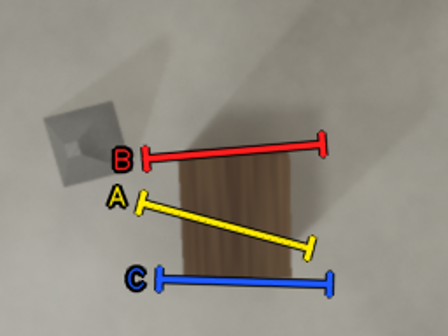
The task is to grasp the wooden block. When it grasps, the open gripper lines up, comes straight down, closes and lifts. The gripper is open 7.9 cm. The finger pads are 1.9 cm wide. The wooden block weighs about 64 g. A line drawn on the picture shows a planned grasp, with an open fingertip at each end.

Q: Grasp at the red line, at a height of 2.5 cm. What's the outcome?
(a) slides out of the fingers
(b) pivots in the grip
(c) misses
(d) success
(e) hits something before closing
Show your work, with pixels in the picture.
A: Open fingertips: (146, 158) and (322, 144)
Way in: clear.
The fingers overlap it by 1.7 cm from their tips.
Width at the pads: 4.6 cm
Once gripped, the pads press on it head-on.
Weight: about 64 g
Center of mass: (235, 209), 2.5 cm horizontally from the middle of where it's gripped
The pads can hold that.
Answer: d
